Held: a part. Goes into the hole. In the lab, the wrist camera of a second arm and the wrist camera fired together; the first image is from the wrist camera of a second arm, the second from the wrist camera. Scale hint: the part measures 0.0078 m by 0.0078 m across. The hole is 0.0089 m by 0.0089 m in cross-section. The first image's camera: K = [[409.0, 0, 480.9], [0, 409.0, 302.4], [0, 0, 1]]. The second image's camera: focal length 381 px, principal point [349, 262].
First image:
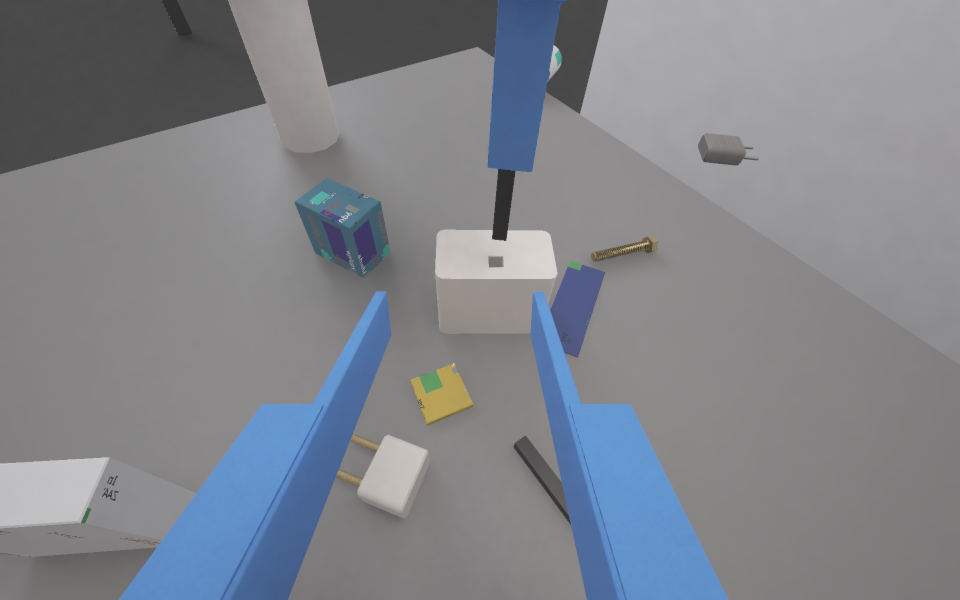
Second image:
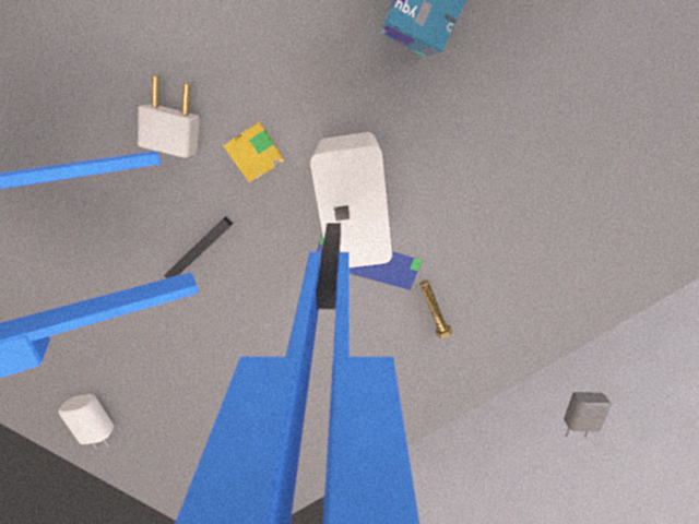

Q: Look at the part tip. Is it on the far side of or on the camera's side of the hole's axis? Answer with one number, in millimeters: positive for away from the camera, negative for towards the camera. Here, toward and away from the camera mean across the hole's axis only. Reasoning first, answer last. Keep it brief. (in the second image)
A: The second image: tip at [334, 229], hole at [341, 213]
The first image: tip at [499, 235], hole at [496, 261]
Let g be the gap along the axis, d the offset away from the second image's camera, and s the offset to the right in the second image
s ≈ -3.7 mm
In the second image it looks 8.7 mm out along the axis: 0.32 g + 0.95 d + 0.02 s = 8.7
In the first image it looks 14.4 mm out along the axis: 0.67 g - 0.06 d + 0.74 s = 14.4
Solving: g = 25.6 mm, d = 0.6 mm
Answer: 0.6
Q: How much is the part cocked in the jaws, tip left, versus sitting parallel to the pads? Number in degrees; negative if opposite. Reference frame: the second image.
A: 0
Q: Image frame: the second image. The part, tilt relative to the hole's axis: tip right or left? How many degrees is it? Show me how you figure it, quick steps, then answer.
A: Tip at [334, 229]
50 mm back along its center line: [329, 273]
If it were straight, that would be at [329, 273]
The difference has a component of 0.0 px right
At about 2.44 px/mm, that's 0.0 / 2.44 = 0.0 mm
Its back end leans asin(0.0 / 50) = 0° that way
Answer: 0 deg
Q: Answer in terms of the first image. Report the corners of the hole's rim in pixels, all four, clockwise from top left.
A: [488, 256], [503, 256], [504, 267], [489, 267]
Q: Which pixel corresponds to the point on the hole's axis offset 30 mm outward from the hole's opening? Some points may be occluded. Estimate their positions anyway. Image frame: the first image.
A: [500, 224]
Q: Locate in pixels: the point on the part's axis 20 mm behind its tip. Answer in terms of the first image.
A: [502, 206]
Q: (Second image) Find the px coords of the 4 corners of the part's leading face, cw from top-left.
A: [326, 222], [341, 222], [341, 236], [326, 236]
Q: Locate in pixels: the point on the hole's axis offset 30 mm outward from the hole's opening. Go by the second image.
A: [340, 232]
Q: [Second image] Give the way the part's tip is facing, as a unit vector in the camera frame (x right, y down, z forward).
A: [0.00, -0.43, 0.90]
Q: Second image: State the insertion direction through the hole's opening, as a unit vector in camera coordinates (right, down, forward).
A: [0.00, -0.43, 0.90]
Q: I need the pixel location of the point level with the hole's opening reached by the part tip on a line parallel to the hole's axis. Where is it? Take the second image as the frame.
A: [335, 214]
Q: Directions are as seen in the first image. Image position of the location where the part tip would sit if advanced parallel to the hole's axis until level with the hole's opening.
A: [496, 266]
